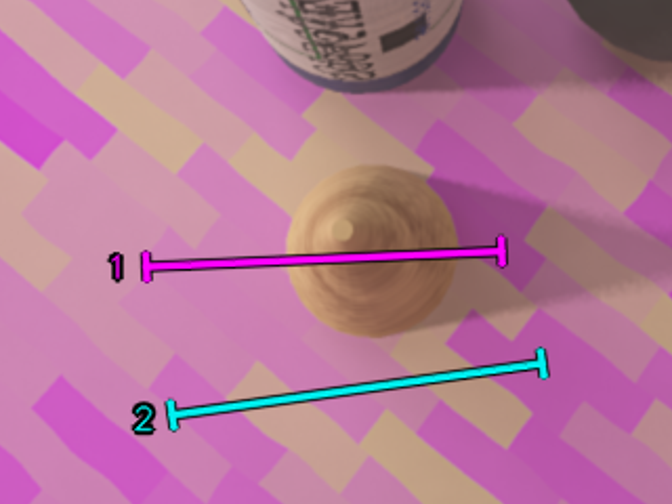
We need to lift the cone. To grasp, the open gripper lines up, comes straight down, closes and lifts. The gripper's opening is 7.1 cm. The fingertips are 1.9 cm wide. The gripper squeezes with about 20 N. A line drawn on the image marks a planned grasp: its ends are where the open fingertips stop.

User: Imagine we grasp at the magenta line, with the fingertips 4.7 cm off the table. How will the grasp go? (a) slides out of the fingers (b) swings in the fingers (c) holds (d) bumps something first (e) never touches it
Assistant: c
